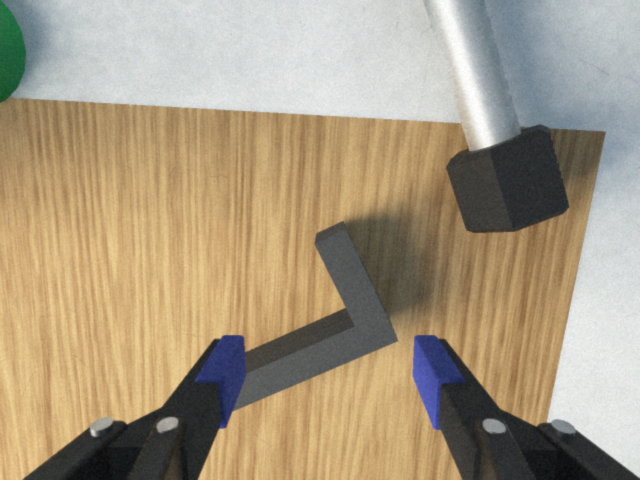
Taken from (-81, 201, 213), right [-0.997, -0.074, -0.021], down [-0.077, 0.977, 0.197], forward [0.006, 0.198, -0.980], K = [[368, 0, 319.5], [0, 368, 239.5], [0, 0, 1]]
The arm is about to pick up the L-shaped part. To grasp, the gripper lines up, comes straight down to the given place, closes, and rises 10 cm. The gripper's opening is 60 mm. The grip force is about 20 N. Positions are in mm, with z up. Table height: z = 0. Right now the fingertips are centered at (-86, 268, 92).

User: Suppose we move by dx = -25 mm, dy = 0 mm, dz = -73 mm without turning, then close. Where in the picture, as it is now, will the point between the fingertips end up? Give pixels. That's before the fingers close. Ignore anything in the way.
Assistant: (373, 293)

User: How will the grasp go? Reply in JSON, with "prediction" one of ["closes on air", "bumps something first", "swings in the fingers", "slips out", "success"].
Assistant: {"prediction": "success"}
